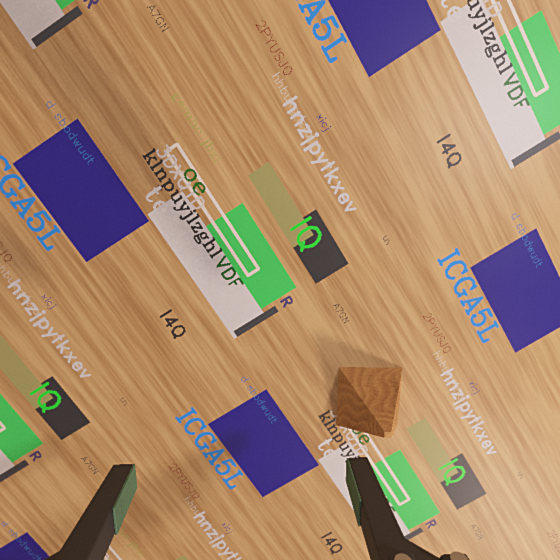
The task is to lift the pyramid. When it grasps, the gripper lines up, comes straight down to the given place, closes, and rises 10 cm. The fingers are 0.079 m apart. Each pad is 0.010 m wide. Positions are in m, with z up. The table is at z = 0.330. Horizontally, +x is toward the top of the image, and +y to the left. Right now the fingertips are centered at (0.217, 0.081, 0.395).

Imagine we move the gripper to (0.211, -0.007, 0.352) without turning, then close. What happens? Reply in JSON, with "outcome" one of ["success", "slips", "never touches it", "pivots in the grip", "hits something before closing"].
{"outcome": "success"}
